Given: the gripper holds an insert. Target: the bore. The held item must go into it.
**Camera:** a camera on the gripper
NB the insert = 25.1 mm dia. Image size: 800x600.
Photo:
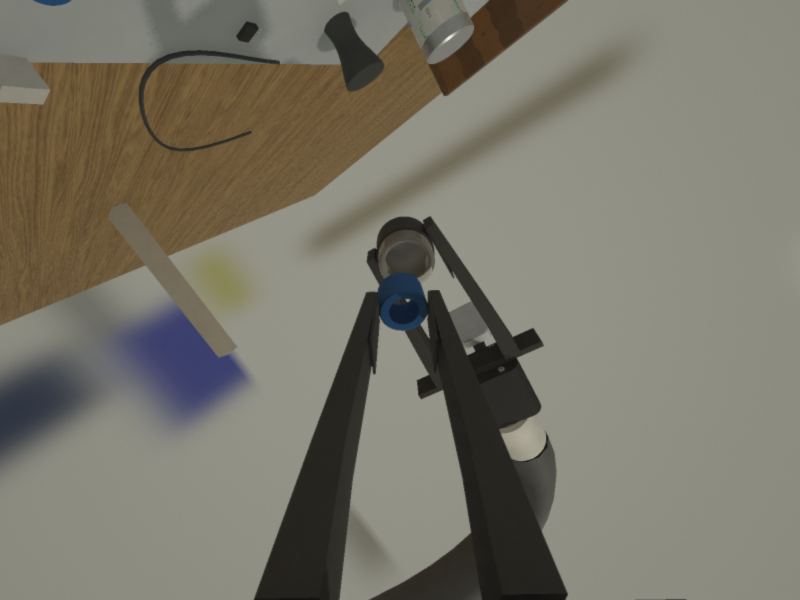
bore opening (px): [406, 263]
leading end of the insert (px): [400, 292]
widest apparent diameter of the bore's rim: 43 px
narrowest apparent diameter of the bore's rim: 39 px
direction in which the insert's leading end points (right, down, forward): [-0.11, -0.54, 0.84]
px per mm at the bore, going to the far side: 1.5
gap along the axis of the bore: 24 mm
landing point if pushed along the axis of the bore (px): [398, 272]
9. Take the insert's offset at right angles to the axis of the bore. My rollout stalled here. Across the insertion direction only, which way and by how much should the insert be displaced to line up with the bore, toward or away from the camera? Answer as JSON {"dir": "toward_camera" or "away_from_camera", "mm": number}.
{"dir": "toward_camera", "mm": 5}
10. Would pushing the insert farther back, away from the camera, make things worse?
Yes
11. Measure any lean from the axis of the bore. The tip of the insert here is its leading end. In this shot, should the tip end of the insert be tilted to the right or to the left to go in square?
It should be tilted to the right.
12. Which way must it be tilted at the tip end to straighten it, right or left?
right
